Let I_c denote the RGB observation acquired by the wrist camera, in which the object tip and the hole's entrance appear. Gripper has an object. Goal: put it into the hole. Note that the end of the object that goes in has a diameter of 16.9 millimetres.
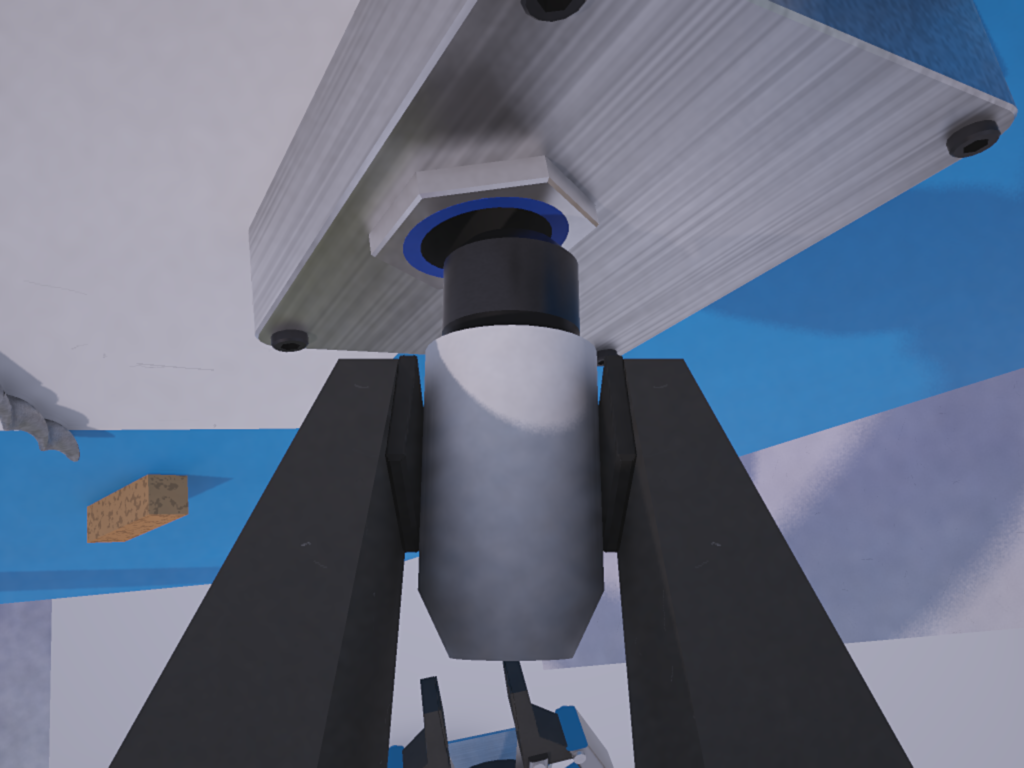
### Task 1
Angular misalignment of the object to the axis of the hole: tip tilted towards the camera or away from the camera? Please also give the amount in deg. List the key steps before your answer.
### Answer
If it were straight, the object would be seen about 63° from end-on
It's seen about 64° from end-on
Its back end leans 64 - 63 = 1° away from the camera, so its tip points towards the camera
=> 1 degree towards
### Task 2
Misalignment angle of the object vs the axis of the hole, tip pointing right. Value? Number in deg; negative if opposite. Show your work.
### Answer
Tip at (511, 250)
30 mm back along its center line: (511, 487)
If it were straight, that would be at (551, 483)
The difference has a component of 40.6 px left
At about 8.69 px/mm, that's 40.6 / 8.69 = 4.7 mm
Its back end leans asin(4.7 / 30) = 9° that way, so its tip points right
=> +9
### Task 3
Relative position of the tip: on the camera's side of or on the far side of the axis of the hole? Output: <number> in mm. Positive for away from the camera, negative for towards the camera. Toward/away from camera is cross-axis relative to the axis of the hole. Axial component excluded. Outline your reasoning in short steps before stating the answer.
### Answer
Tip at (511, 250), hole at (486, 242)
Gap along the axis ≈ 2.8 mm
Pushed straight in, it lands at (507, 230)
Its miss has a component of 7.5 px towards the camera
Scale that way ≈ 3.68 px/mm
Offset = 7.5 / 3.68 = 2.0 mm
=> -2.0
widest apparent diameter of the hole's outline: 133 px
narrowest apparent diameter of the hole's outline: 62 px
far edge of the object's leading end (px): (513, 270)
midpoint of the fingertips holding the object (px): (511, 406)
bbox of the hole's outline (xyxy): [420, 207, 551, 272]
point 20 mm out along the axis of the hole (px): (510, 387)
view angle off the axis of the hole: 63 degrees
